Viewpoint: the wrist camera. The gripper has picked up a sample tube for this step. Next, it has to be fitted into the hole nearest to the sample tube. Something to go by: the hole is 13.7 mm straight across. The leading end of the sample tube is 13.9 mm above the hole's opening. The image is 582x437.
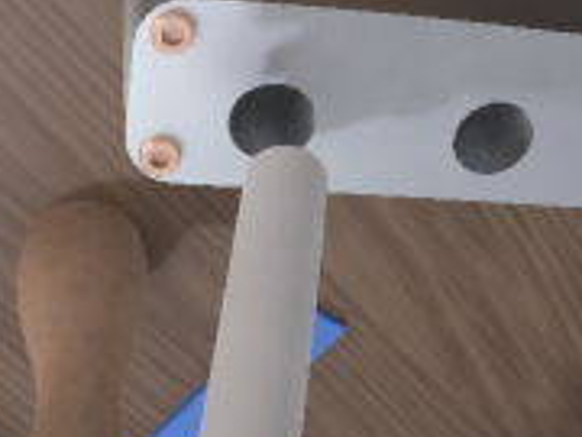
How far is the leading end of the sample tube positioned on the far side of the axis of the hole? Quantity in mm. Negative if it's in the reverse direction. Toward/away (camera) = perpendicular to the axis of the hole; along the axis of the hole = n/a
0.3
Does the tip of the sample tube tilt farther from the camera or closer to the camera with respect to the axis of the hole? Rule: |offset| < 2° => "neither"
Closer
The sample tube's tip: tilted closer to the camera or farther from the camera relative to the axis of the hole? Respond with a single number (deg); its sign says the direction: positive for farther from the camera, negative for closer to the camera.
-9
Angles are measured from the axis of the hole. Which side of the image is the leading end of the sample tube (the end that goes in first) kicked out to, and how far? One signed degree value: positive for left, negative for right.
-15°
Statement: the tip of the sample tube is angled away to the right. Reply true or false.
true
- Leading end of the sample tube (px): (287, 172)
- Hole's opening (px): (272, 122)
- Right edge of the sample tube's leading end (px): (324, 170)
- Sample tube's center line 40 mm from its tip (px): (254, 408)
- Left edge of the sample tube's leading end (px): (251, 174)
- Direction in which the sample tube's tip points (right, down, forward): [0.18, -0.74, 0.65]
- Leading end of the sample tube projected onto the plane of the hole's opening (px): (275, 123)
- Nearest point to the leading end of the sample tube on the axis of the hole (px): (283, 171)
